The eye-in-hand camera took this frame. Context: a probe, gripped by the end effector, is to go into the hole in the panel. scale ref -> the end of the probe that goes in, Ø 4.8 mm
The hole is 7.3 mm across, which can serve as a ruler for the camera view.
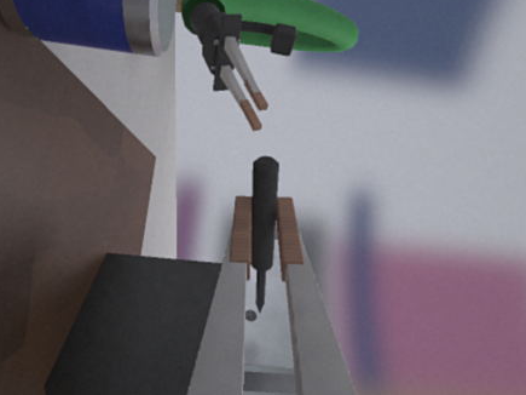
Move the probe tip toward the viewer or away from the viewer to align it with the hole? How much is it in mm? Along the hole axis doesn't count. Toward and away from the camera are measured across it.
5.3 mm away

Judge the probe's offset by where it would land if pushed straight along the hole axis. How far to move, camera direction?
5.3 mm away from the camera.

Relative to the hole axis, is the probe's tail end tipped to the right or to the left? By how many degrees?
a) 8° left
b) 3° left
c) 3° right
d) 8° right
a

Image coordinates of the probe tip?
[259, 312]

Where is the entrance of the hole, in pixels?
[250, 315]

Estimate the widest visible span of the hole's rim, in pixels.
13

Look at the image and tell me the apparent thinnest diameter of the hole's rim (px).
11

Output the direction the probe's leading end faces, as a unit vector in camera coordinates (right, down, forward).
[-0.01, 0.91, 0.42]

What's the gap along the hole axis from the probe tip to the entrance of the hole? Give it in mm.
11.1 mm

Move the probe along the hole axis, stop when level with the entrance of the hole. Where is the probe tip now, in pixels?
[256, 326]
